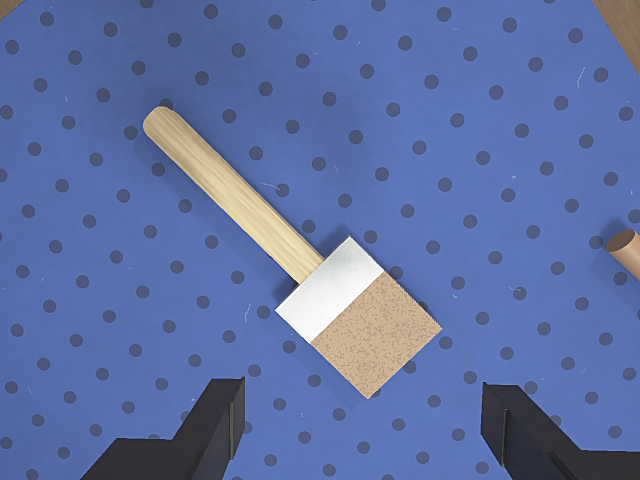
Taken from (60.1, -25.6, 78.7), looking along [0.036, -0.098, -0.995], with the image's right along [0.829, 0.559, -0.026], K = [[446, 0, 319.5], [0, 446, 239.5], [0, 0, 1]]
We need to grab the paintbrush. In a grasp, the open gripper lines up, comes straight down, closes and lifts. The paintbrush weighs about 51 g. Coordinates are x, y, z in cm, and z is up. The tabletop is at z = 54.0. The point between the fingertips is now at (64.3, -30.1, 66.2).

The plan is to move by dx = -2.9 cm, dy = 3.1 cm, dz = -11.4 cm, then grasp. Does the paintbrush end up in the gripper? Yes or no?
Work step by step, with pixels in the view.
Open fingertips: (271, 229) and (399, 231)
Their height above the table: 0.8 cm
Way in: a finger hits the paintbrush at (270, 215).
Answer: No

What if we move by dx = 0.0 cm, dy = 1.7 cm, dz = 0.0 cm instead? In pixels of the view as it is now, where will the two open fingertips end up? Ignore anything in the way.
(277, 355) and (516, 360)

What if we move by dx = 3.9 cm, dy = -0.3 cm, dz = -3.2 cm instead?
(346, 425) and (534, 430)

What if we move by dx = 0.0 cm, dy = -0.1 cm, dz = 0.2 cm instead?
(242, 406) and (482, 412)

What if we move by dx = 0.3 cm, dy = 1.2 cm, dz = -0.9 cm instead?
(279, 363) and (503, 368)
